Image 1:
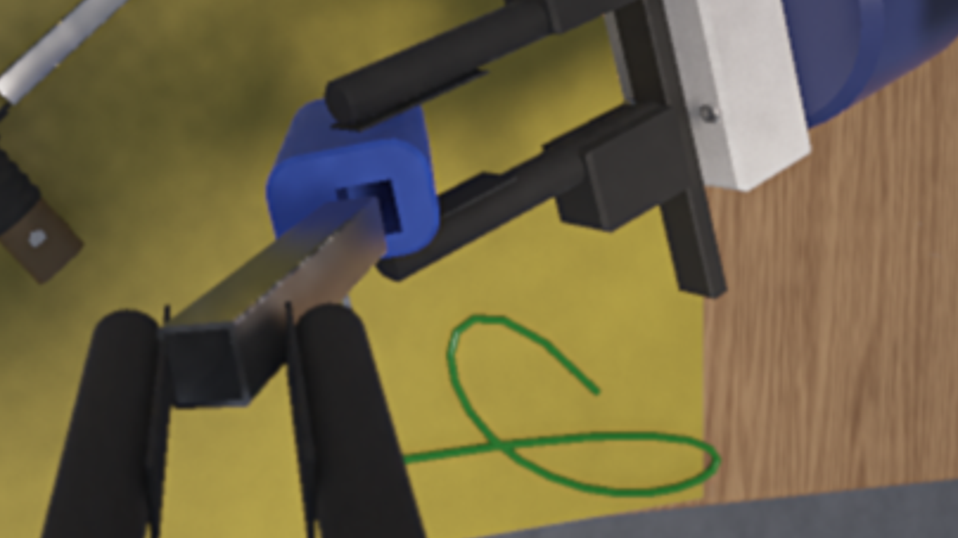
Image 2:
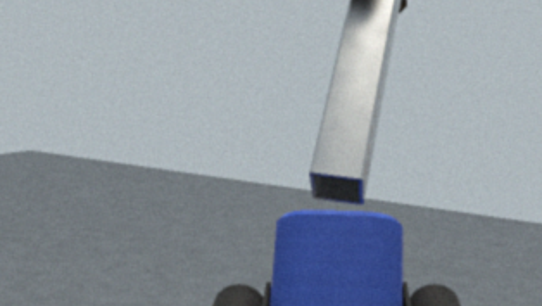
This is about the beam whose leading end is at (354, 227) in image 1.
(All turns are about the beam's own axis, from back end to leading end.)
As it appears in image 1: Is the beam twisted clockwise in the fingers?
no

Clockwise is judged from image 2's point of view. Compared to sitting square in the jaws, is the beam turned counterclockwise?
no

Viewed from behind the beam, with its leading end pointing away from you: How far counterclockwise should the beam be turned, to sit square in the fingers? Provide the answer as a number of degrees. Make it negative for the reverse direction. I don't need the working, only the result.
-11
